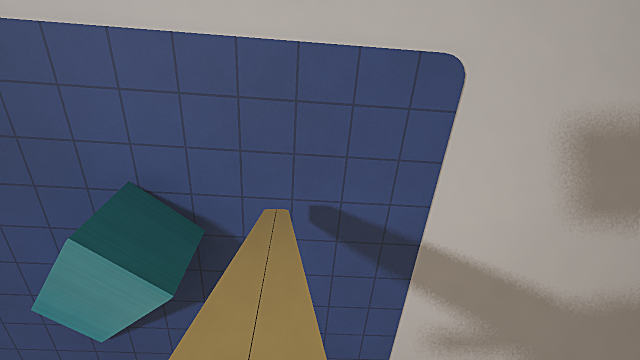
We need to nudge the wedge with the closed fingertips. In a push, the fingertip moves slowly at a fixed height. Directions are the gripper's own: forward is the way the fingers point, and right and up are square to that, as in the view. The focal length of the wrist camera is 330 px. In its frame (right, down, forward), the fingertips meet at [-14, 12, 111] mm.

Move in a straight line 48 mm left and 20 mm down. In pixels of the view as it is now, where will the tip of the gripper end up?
[144, 259]

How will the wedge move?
It slides along with almost no turn.
